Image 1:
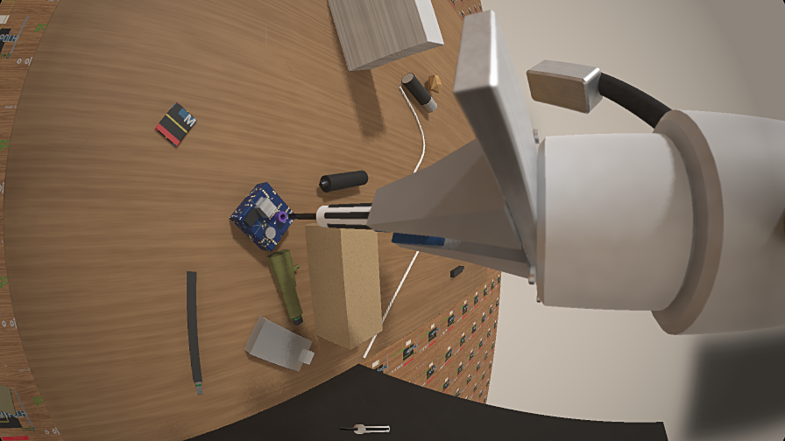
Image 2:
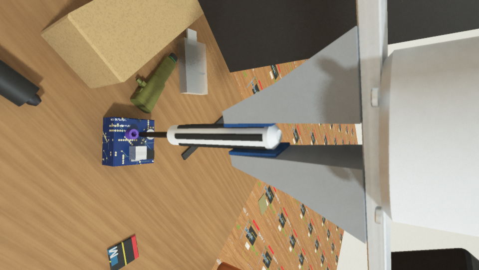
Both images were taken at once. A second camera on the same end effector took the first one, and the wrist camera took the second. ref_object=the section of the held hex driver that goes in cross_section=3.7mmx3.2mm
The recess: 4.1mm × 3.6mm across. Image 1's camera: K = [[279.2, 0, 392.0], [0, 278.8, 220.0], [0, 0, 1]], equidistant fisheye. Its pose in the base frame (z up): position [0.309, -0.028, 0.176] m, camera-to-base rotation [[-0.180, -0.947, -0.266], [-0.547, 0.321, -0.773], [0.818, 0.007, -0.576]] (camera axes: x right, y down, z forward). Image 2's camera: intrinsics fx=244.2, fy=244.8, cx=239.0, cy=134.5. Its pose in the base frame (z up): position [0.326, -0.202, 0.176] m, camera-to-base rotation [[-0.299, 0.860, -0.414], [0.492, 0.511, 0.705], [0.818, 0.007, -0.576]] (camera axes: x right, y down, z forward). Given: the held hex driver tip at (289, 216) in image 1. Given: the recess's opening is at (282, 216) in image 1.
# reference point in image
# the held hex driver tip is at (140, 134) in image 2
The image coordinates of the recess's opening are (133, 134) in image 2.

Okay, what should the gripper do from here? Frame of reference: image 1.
It's lined up and straight, so guide it straight in.
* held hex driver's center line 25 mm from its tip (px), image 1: (314, 216)
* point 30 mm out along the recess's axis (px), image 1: (311, 216)
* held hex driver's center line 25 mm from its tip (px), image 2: (165, 134)
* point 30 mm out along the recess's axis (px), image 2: (161, 134)
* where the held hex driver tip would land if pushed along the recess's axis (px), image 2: (133, 134)
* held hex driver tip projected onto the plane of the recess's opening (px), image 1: (282, 216)
